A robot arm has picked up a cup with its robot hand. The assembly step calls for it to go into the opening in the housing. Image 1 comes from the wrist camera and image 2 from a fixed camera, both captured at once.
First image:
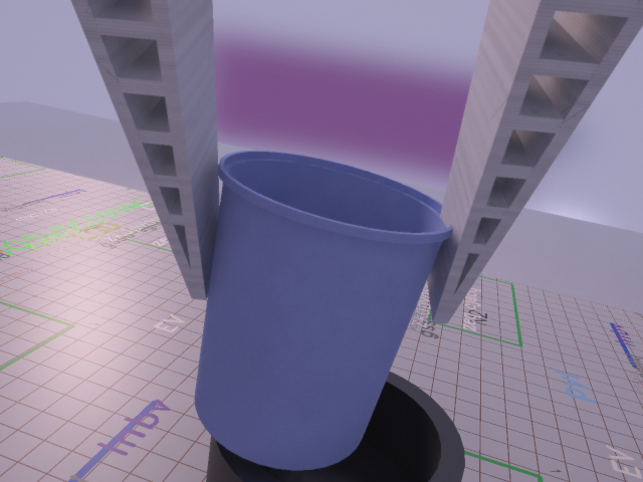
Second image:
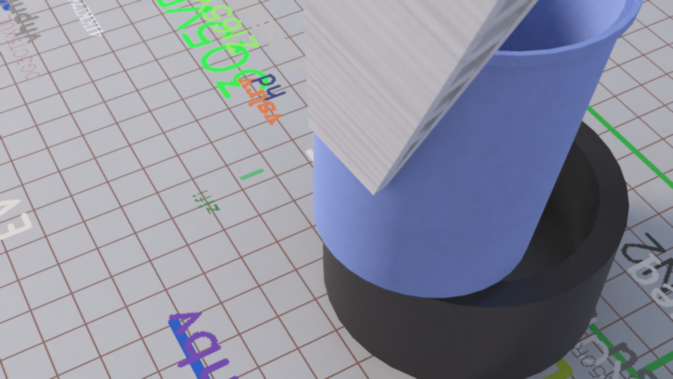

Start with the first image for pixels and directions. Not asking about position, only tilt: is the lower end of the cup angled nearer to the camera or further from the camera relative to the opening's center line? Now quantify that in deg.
1° further
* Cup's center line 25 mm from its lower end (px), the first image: (301, 326)
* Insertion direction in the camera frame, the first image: [-0.16, 0.93, 0.32]
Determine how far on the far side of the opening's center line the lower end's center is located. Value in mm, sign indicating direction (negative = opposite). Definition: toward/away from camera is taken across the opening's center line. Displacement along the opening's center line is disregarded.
+0.1
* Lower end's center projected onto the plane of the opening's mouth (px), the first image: (280, 410)
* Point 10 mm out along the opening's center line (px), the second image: (479, 150)
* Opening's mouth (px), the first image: (339, 422)
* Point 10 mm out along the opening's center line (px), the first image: (345, 391)
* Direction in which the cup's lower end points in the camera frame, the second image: [-0.08, 0.70, 0.71]
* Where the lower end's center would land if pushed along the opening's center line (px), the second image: (421, 217)
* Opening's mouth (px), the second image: (473, 181)
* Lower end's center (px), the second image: (421, 210)
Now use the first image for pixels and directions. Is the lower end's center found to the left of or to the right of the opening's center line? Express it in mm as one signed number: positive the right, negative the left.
-16.8
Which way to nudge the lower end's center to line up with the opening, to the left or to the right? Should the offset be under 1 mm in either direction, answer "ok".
Right
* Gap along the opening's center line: 2.2 mm
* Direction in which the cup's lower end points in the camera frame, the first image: [-0.24, 0.91, 0.33]
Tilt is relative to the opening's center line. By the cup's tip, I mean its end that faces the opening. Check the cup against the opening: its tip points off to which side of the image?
Left
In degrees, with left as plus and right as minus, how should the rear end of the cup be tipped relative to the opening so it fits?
+5°
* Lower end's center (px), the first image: (281, 403)
